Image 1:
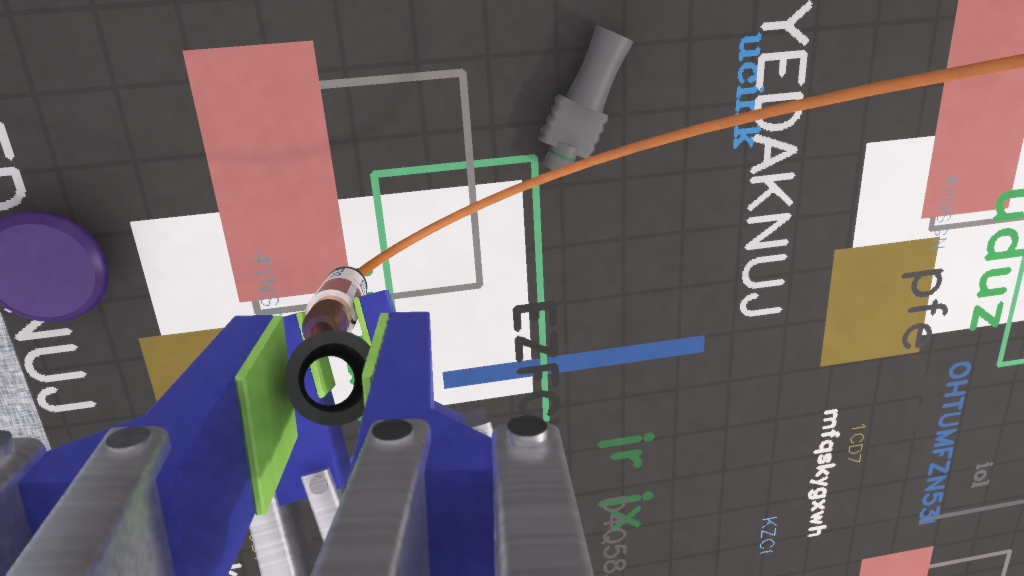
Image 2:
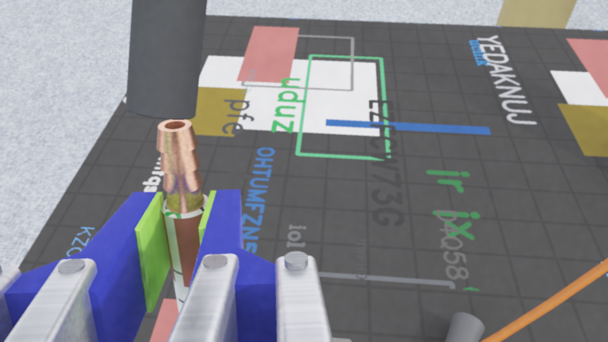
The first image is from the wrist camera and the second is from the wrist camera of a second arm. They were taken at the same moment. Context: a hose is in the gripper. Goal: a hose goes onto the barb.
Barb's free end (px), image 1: x=322, y=332
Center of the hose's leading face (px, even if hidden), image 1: x=329, y=380
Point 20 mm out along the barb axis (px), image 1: x=311, y=352
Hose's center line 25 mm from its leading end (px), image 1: x=331, y=379
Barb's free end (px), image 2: x=174, y=125
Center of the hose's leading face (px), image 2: x=161, y=112
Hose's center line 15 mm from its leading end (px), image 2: x=167, y=42
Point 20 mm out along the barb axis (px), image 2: x=163, y=42
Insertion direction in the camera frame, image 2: [-0.01, 0.87, 0.48]
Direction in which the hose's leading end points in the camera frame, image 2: [-0.16, 0.95, 0.26]
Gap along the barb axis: 7.0 mm
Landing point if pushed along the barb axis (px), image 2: x=165, y=141
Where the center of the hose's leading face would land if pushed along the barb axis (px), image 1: x=332, y=372

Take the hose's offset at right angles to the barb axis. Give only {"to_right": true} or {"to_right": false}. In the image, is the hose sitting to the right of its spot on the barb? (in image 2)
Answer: {"to_right": false}

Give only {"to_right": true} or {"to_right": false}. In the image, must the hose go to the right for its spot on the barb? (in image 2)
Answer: {"to_right": true}

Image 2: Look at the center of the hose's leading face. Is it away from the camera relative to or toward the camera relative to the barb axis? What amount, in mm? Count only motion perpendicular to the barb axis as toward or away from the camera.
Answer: 9.1 mm toward

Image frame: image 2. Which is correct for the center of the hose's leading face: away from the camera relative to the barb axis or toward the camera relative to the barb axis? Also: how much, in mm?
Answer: 9.1 mm toward

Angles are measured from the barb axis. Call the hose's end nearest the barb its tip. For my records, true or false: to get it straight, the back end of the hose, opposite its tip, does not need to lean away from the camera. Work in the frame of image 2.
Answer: True
